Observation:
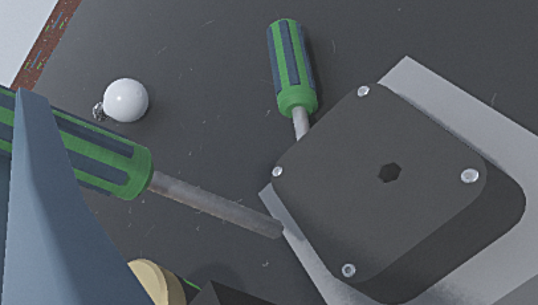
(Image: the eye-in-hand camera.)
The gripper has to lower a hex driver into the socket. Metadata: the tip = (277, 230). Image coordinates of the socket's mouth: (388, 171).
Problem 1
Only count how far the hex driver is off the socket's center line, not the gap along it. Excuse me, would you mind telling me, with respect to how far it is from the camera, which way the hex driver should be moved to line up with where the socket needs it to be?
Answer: Nearer the camera
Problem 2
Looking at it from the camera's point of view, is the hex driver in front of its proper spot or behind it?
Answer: behind
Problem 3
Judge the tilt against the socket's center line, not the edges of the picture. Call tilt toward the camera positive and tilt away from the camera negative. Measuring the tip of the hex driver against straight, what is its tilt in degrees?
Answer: +2°
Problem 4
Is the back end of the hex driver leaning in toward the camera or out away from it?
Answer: away
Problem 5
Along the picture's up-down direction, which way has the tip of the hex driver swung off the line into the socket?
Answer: Upward
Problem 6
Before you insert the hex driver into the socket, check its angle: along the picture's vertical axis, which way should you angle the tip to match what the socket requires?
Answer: Down
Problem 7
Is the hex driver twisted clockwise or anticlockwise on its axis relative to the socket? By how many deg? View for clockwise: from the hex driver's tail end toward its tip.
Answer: 1 degree anticlockwise
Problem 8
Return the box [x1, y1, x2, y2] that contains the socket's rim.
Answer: [377, 161, 400, 181]
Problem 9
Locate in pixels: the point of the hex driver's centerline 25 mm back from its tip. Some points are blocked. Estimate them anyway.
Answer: (216, 205)
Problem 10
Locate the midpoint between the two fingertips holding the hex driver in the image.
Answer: (16, 122)
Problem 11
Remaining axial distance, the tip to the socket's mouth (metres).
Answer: 0.0019 m
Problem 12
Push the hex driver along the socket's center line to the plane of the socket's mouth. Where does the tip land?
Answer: (281, 232)
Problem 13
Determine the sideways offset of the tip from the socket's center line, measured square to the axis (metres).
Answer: 0.0397
